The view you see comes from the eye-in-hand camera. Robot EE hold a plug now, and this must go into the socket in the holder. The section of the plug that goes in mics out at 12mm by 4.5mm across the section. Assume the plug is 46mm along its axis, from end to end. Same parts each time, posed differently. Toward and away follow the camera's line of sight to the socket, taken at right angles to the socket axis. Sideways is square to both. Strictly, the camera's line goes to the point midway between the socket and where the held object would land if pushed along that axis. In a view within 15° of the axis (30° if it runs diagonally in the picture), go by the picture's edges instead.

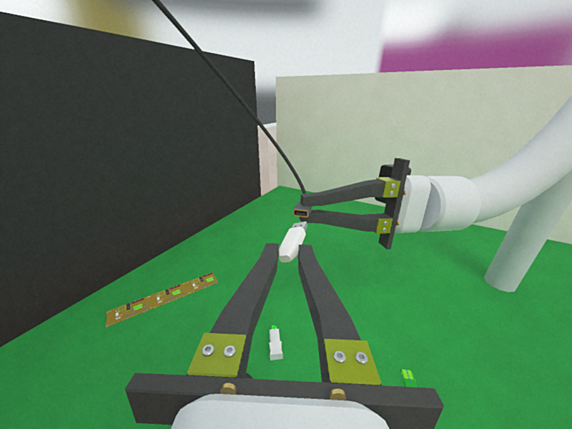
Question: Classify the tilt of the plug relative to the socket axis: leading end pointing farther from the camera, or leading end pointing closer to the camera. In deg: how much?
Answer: 11.5° closer
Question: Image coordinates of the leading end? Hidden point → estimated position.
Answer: (300,224)
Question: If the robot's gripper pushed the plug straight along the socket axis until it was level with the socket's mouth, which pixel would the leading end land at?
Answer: (305,216)
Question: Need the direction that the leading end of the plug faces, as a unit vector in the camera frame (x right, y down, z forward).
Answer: [0.30, -0.51, 0.81]

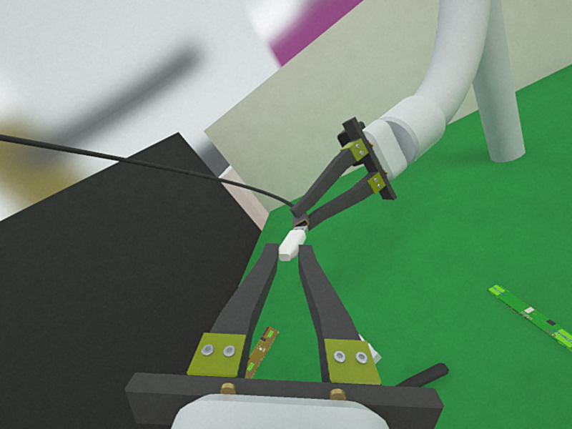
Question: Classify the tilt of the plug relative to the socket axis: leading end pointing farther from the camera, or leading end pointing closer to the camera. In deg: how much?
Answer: 2.0° closer
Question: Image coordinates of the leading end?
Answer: (301,228)
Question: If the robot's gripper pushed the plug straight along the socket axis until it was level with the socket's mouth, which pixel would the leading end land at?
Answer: (301,222)
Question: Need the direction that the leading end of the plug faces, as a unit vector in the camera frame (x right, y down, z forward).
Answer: [0.32, -0.40, 0.86]

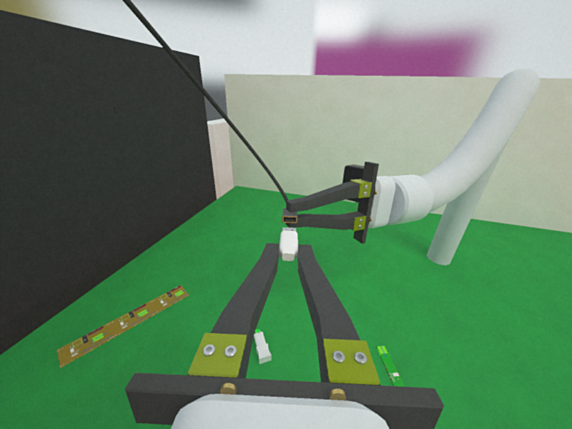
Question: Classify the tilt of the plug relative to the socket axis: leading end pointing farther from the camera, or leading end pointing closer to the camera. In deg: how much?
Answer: 0.0°
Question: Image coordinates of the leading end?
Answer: (289,229)
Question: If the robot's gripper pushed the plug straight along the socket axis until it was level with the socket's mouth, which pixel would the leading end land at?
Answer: (289,219)
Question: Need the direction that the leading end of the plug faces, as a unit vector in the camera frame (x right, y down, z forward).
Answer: [0.03, -0.36, 0.93]
